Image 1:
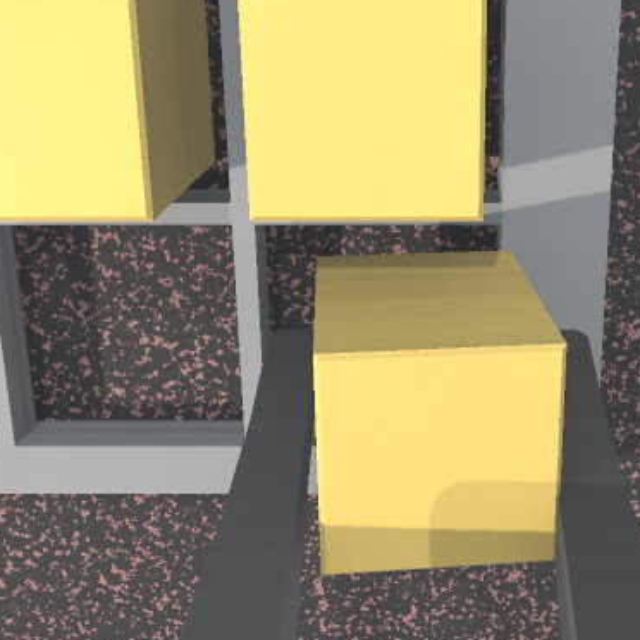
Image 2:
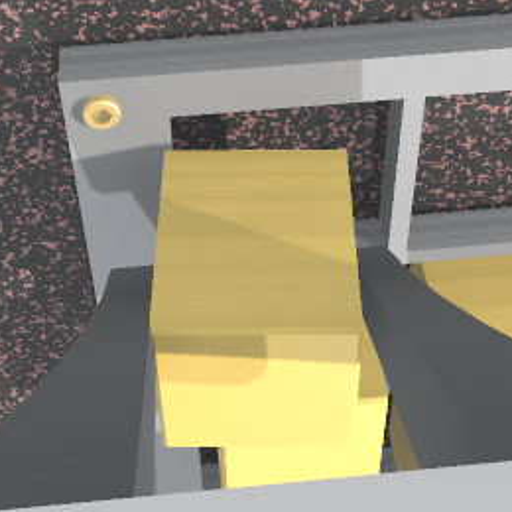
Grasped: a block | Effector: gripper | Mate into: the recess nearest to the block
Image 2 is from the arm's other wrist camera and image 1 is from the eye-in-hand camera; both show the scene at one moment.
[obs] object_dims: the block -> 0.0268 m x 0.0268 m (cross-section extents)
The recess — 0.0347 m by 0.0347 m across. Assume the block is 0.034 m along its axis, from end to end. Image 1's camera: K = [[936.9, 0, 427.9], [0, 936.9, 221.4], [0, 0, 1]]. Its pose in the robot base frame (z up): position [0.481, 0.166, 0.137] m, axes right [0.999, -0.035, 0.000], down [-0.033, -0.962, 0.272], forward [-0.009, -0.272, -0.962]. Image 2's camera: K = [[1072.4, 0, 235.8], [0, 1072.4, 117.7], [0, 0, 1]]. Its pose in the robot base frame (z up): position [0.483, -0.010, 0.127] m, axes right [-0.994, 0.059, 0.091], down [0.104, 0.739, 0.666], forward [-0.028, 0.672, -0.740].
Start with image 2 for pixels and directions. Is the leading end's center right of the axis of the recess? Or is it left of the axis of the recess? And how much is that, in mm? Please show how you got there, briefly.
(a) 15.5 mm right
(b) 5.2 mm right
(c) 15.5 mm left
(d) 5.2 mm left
Leading end at (256, 209), recess at (286, 190)
Gap along the axis ≈ 2.8 mm
Pushed straight in, it lands at (254, 196)
Its miss has a component of 32.8 px left
Scale that way ≈ 6.34 px/mm
Offset = 32.8 / 6.34 = 5.2 mm
Final answer: d

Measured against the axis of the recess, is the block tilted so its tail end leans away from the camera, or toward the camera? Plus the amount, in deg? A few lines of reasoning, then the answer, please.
Leading end at (256, 209)
30 mm back along its center line: (256, 371)
If it were straight, that would be at (279, 371)
The difference has a component of 2.2 px toward the camera
At about 4.3 px/mm, that's 2.2 / 4.3 = 0.5 mm
Its tail end leans asin(0.5 / 30) = 1° that way, so its leading end points away from the camera
Final answer: toward, 1 deg

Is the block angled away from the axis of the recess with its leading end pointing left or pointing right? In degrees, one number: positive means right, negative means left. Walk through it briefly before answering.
Leading end at (256, 209)
30 mm back along its center line: (256, 371)
If it were straight, that would be at (279, 371)
The difference has a component of 22.4 px left
At about 7.39 px/mm, that's 22.4 / 7.39 = 3.0 mm
Its tail end leans asin(3.0 / 30) = 6° that way, so its leading end points right
Final answer: 6

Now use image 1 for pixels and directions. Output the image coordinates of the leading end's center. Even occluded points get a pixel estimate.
(414, 341)

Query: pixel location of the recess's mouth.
(379, 339)

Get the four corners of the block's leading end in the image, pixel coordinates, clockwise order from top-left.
(321, 259), (505, 253), (501, 418), (326, 426)

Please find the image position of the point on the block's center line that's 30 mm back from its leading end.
(438, 448)

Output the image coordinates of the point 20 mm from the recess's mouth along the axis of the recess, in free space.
(371, 402)

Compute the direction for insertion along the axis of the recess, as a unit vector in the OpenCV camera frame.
[0.00, -0.27, 0.96]

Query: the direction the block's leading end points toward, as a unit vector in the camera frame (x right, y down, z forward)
[-0.10, -0.28, 0.96]

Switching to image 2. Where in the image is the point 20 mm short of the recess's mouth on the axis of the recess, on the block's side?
(304, 289)

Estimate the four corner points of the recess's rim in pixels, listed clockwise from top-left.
(169, 117), (404, 98), (387, 253), (183, 270)

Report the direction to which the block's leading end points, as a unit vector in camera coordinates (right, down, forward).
[0.01, -0.67, 0.75]

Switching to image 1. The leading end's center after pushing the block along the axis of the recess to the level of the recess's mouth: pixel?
(414, 333)
